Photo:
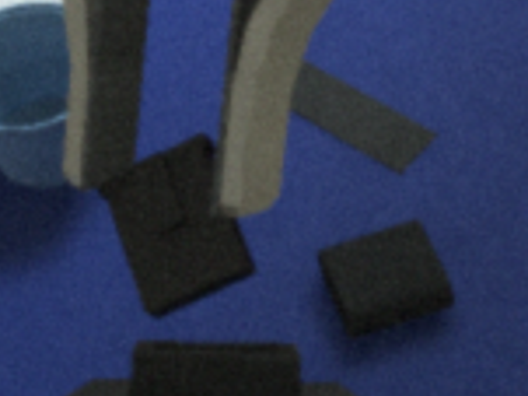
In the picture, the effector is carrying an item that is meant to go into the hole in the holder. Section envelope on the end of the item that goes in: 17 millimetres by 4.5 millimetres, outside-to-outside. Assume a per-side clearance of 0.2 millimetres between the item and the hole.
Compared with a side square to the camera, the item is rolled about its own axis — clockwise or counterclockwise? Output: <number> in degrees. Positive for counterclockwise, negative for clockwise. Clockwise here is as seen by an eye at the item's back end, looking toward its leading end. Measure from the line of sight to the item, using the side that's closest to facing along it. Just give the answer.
-17
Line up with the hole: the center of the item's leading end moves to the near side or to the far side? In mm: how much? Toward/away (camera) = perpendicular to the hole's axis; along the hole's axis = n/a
Can't tell exactly from this view: somewhere between 8 mm to the near side and 4 mm to the far side. I'd look again from closer, or from another side.
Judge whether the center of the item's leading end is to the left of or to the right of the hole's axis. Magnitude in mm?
left, 2 mm
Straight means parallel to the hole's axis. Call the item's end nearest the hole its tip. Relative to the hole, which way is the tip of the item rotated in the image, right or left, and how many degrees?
Right, 20 degrees
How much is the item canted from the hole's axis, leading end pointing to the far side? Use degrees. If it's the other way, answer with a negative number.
-27
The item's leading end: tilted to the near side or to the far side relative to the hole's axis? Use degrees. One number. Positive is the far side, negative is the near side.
-27
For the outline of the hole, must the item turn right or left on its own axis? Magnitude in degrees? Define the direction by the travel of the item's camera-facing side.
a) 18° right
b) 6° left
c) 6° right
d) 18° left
a
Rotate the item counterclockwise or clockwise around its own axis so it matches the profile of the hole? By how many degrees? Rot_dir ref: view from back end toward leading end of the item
counterclockwise, 18°
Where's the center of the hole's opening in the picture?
(216, 347)
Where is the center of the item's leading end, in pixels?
(201, 294)
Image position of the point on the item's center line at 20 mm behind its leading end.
(159, 175)
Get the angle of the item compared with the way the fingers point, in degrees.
41°
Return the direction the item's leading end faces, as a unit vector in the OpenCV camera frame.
[0.33, 0.89, -0.33]
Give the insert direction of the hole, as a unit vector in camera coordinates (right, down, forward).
[-0.02, 0.99, 0.10]
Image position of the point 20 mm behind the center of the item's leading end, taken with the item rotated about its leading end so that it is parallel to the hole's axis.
(204, 157)
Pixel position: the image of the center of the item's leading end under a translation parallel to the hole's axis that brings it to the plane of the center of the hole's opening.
(201, 341)
